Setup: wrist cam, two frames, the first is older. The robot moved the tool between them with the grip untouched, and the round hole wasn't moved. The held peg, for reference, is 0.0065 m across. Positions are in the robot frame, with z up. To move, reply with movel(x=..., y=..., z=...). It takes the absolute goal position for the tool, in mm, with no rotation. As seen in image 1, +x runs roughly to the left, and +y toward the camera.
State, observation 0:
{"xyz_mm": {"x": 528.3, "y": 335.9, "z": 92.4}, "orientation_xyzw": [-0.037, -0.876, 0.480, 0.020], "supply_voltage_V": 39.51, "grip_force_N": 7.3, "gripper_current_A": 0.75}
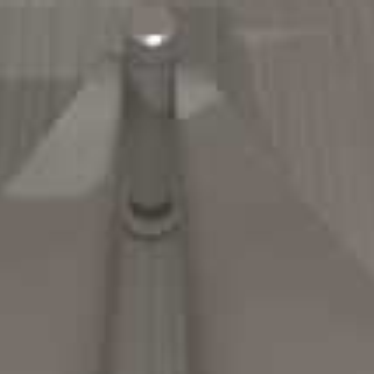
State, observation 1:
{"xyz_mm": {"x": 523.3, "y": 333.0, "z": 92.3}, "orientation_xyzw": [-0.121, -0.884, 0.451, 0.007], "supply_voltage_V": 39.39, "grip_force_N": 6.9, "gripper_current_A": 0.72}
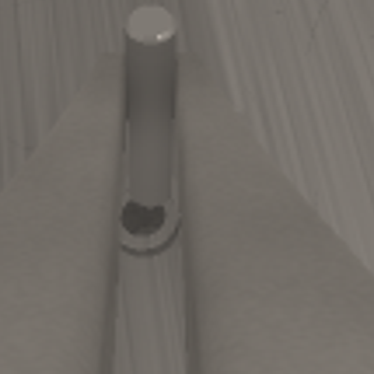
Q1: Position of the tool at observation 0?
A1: {"x": 528.3, "y": 335.9, "z": 92.4}
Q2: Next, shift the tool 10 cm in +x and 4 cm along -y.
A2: movel(x=623.3, y=293.0, z=92.3)
